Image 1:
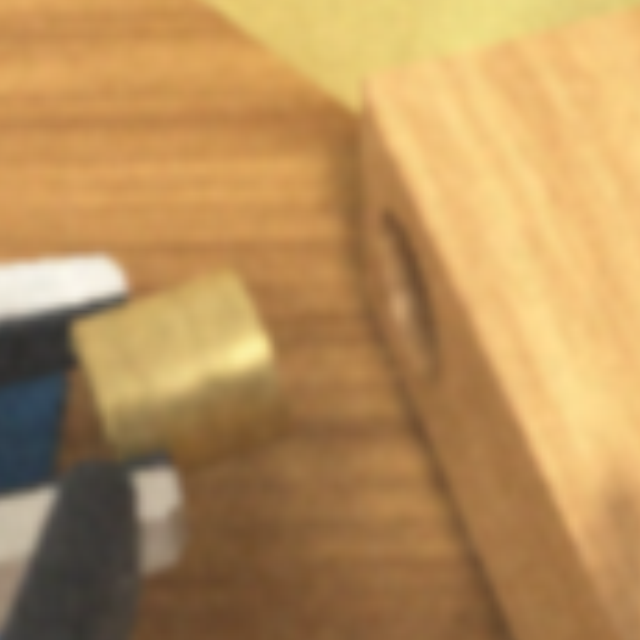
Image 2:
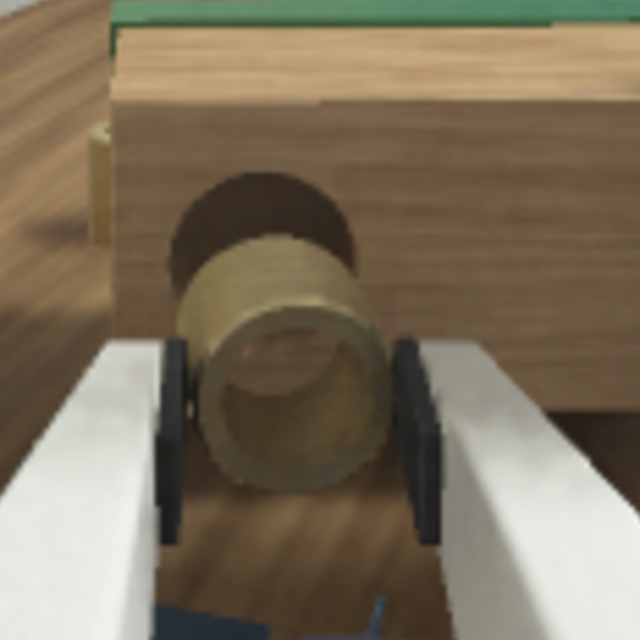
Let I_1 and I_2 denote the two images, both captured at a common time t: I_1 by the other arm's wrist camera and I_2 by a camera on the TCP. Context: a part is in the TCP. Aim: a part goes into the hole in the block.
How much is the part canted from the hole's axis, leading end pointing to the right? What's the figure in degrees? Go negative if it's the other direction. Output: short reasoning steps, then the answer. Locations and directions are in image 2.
Leading end at (272, 329)
20 mm back along its center line: (297, 400)
If it were straight, that would be at (282, 391)
The difference has a component of 12.8 px to the right
At about 9.88 px/mm, that's 12.8 / 9.88 = 1.3 mm
Its rear end leans asin(1.3 / 20) = 4° that way, so its leading end points to the left
Answer: -4

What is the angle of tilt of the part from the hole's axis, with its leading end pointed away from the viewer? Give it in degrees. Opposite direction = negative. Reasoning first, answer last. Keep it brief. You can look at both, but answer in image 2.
If it were straight, the part would be seen about 18° from end-on
It's seen about 22° from end-on
Its rear end leans 22 - 18 = 4° away from the viewer, so its leading end points toward the viewer
Answer: -4
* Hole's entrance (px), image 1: (409, 300)
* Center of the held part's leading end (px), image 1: (258, 352)
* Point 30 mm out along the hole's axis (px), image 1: (170, 366)
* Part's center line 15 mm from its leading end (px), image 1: (140, 397)
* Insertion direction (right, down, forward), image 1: [0.95, -0.26, 0.18]
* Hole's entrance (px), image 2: (262, 263)
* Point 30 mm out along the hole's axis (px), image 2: (277, 343)
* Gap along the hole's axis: 19.3 mm
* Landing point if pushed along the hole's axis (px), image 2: (263, 279)
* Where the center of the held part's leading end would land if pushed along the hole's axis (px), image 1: (410, 310)
